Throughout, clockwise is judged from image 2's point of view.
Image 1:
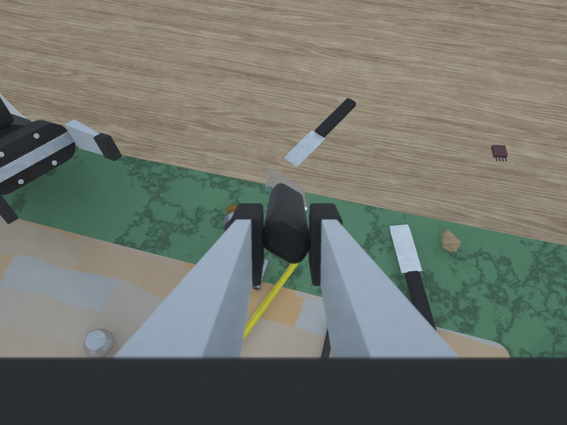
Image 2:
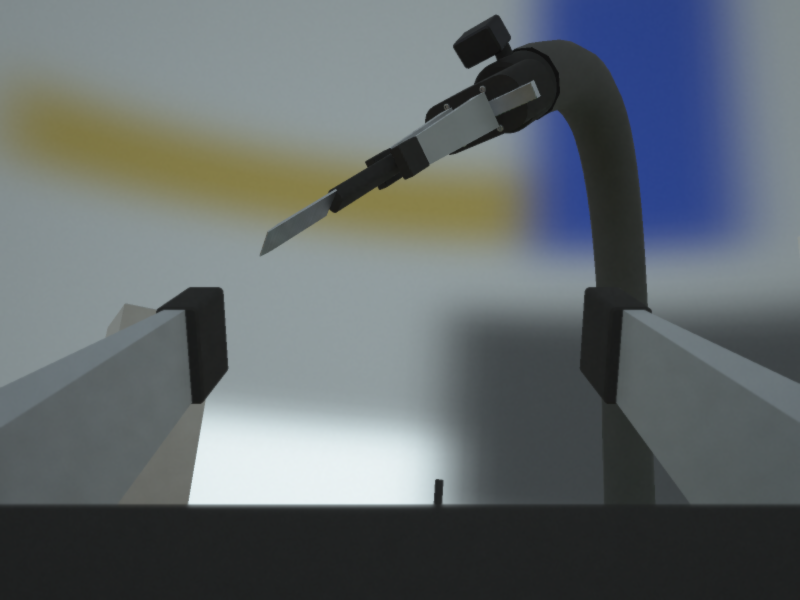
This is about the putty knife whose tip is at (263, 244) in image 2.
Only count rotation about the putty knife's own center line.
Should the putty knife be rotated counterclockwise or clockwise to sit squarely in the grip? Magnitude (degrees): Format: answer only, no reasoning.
Clockwise, 31 deg
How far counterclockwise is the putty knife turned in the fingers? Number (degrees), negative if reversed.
+31
